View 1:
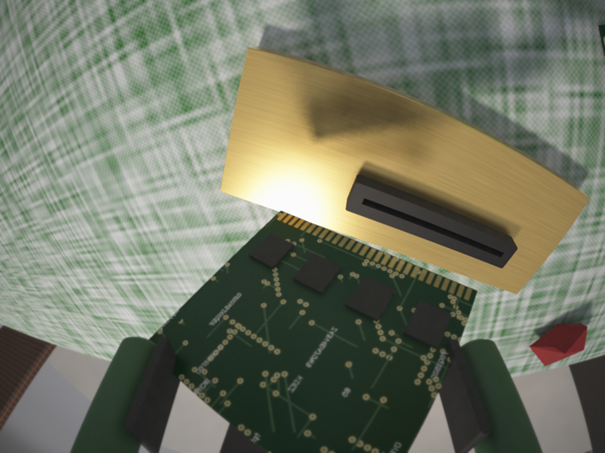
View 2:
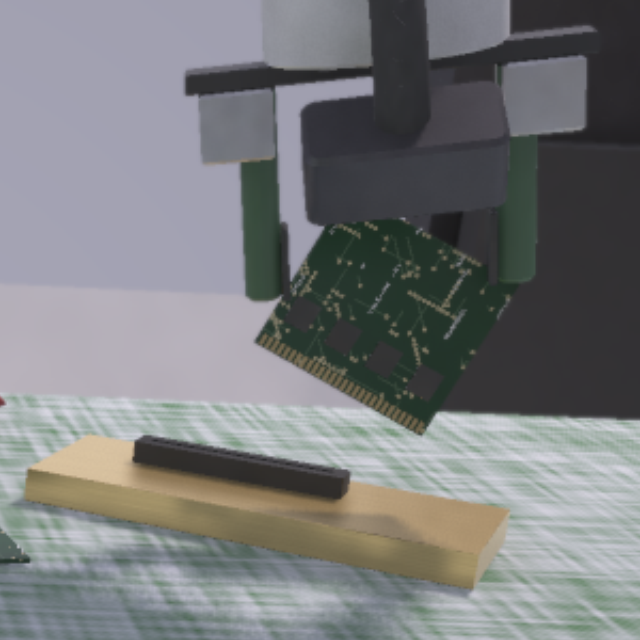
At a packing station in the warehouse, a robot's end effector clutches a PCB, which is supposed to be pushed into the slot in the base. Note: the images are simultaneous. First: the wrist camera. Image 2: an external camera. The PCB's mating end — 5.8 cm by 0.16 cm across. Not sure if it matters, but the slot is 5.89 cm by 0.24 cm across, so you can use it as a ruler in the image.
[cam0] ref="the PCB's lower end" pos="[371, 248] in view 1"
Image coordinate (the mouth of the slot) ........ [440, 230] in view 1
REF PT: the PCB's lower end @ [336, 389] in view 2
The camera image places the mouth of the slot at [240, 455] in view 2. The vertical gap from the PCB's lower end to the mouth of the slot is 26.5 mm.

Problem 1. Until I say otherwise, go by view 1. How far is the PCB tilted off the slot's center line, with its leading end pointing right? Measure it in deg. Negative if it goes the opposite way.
27

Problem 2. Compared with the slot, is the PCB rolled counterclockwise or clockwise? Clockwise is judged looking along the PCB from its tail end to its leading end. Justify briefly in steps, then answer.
Across its leading end, its midline runs from [284, 212] to [473, 290]
Matched to the slot, that would run from [283, 192] to [459, 306]
So it's rolled about 17° counterclockwise
Final answer: Counterclockwise

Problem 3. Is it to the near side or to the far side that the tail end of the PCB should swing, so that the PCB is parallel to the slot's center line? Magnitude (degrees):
Near side, 3°

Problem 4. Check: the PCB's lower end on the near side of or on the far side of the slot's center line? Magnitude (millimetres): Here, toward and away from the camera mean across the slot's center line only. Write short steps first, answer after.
View 1: leading end at [371, 248], slot at [440, 230]
View 2: leading end at [336, 389], slot at [240, 455]
Let g be the gap along the axis, d the offset away from view 1's camera, and s the offset to the right in view 1
s ≈ -21.2 mm
In view 1 it looks -0.7 mm out along the axis: 0.59 g + 0.8 d + 0.13 s = -0.7
In view 2 it looks 23.6 mm out along the axis: 0.97 g + 0.23 d - 0.09 s = 23.6
Solving: g = 26.4 mm, d = -16.9 mm
Final answer: Near side, 16.9 mm
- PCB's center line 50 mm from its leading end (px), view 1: [244, 416]
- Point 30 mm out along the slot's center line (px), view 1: [456, 291]
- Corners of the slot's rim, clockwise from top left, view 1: [364, 198], [503, 252], [500, 257], [361, 204]
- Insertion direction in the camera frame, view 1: [0.19, -0.55, 0.81]
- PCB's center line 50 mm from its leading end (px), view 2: [427, 245]
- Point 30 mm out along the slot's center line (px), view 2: [253, 363]
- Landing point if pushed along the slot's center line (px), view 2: [324, 471]
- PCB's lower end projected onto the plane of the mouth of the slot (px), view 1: [371, 198]

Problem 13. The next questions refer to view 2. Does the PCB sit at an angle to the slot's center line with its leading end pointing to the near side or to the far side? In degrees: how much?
Near side, 13°
